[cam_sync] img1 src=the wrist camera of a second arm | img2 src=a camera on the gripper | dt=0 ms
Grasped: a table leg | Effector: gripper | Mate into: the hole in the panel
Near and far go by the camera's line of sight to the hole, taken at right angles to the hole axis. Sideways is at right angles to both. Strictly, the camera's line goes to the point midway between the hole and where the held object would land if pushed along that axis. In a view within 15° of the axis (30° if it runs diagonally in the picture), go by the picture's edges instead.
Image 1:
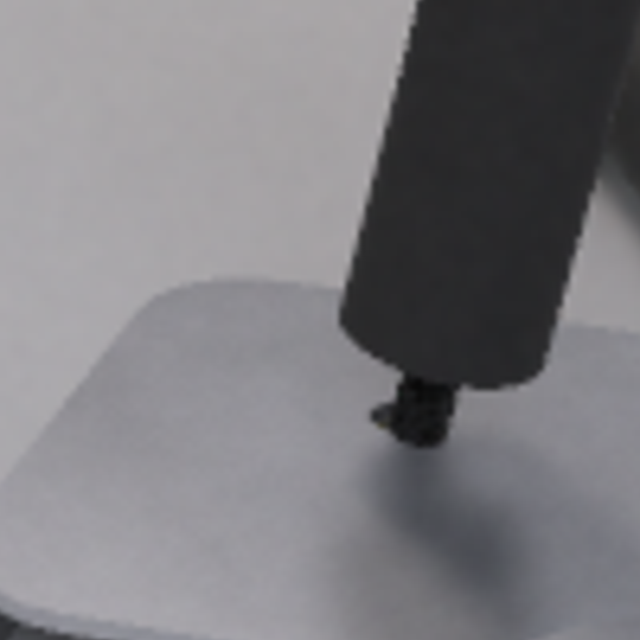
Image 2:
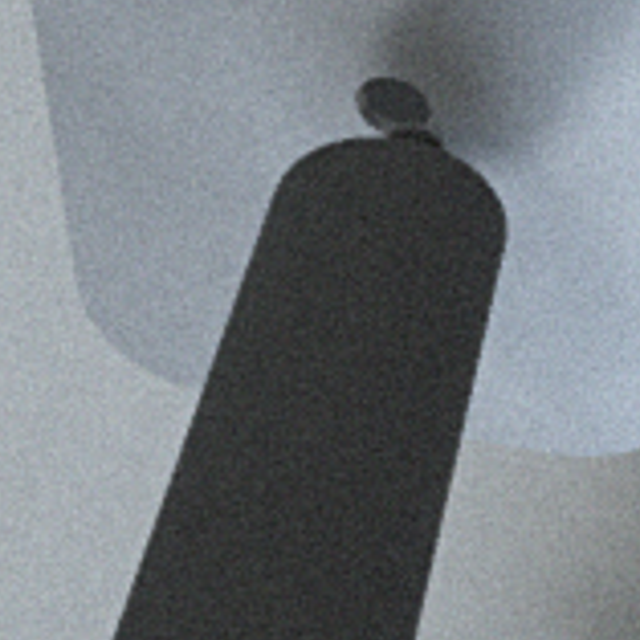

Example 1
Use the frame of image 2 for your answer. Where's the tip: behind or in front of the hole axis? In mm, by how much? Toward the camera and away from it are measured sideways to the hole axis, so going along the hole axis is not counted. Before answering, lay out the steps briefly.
Image 2: tip at [412, 149], hole at [393, 107]
Image 1: tip at [416, 434], hole at [405, 417]
Let g be the gap along the axis, d the offset away from image 2's camera, and s the offset to the right in image 2
s ≈ 4.6 mm
In image 2 it looks 3.5 mm out along the axis: 0.68 g + 0.74 d - 0.01 s = 3.5
In image 1 it looks -2.0 mm out along the axis: 0.89 g - 0.38 d - 0.24 s = -2.0
Solving: g = 0.7 mm, d = 4.1 mm
=> behind, 4.1 mm
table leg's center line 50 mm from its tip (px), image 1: [513, 68]
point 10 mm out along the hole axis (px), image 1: [410, 348]
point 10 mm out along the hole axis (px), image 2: [363, 156]
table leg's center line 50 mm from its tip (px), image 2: [324, 451]
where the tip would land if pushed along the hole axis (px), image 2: [414, 145]
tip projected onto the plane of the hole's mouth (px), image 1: [416, 439]

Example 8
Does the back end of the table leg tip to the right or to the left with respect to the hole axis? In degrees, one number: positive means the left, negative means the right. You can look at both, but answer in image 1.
-9

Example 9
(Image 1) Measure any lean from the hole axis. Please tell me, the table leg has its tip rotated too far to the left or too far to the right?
Too far to the left.
